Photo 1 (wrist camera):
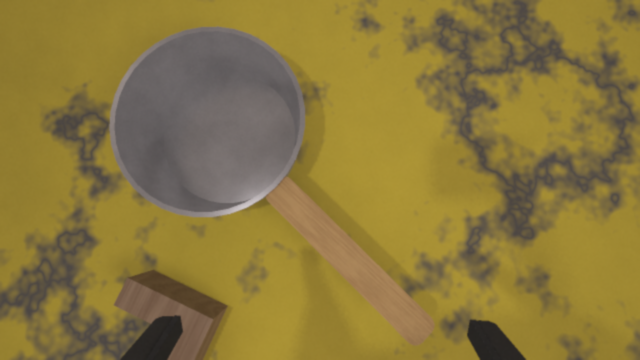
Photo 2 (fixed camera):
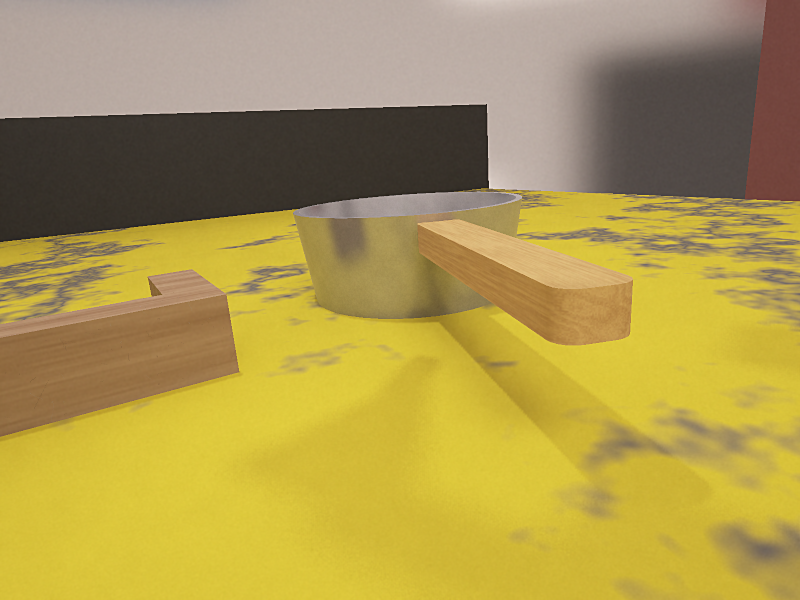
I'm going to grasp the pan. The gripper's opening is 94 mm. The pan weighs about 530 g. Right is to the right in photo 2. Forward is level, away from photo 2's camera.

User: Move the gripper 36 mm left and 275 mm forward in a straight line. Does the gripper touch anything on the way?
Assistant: No
